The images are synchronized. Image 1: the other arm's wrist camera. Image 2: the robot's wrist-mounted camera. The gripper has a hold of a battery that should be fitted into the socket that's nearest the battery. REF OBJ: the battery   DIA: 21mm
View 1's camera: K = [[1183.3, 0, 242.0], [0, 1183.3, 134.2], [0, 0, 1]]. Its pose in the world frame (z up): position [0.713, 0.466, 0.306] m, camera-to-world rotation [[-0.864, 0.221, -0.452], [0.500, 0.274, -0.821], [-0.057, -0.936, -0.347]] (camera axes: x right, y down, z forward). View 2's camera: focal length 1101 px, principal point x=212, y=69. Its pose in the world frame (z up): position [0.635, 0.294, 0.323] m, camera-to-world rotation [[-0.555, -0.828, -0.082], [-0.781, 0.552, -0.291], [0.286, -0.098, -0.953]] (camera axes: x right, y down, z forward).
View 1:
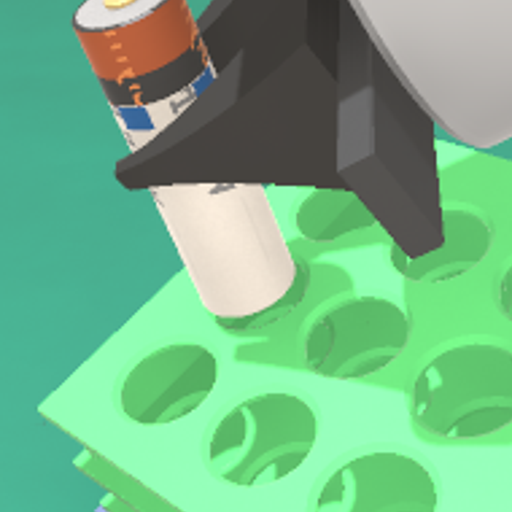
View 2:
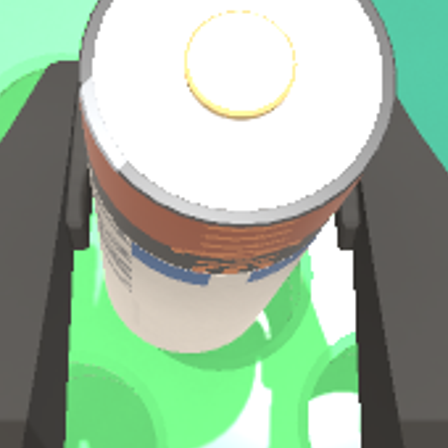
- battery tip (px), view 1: x=248, y=283
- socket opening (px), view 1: x=257, y=287
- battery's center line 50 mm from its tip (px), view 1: x=163, y=89
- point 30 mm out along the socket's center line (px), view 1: x=209, y=184
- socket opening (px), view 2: x=218, y=273
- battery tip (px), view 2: x=188, y=267
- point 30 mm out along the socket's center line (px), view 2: x=220, y=222
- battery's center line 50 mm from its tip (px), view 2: x=217, y=154
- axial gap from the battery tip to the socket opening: 5.0 mm
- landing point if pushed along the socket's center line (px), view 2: x=189, y=274
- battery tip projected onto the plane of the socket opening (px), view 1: x=256, y=299
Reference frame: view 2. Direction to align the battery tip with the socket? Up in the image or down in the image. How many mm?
up, 0.1 mm
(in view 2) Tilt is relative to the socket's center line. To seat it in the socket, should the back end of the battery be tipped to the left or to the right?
left
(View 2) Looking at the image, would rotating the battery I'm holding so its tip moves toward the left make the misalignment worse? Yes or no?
Yes
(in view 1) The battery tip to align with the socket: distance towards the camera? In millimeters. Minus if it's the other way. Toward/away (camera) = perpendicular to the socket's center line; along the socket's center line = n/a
-3.6
